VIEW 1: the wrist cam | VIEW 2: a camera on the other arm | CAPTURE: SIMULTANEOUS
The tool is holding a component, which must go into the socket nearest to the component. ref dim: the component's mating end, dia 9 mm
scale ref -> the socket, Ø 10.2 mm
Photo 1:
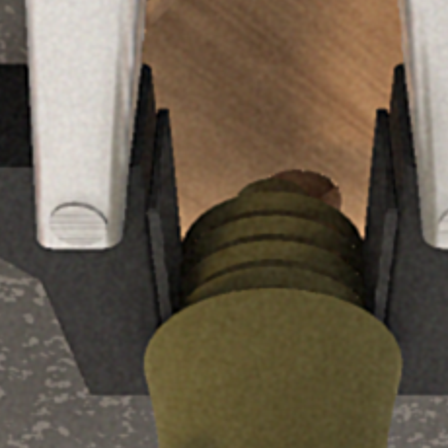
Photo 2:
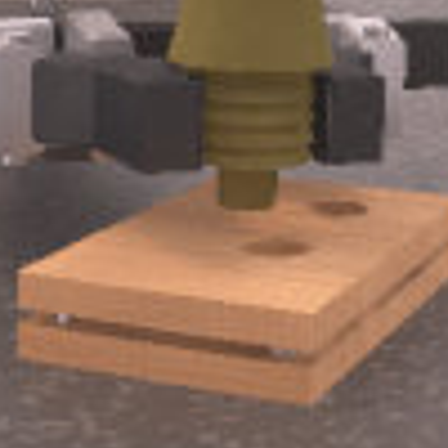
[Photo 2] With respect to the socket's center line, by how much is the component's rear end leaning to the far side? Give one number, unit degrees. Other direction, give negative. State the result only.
0
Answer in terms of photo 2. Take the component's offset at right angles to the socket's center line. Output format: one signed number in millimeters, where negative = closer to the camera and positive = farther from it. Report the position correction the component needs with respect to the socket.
-3.7
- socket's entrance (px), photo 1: (297, 203)
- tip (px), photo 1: (272, 206)
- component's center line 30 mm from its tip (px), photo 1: (273, 442)
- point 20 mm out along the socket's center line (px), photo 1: (298, 340)
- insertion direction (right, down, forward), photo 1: [0.01, -0.79, 0.61]
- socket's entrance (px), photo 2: (275, 247)
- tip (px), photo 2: (246, 204)
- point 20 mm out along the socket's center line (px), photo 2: (278, 114)
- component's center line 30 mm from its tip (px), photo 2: (252, 5)
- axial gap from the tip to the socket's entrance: 5.5 mm
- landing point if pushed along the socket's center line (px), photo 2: (245, 240)
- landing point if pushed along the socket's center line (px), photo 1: (273, 171)
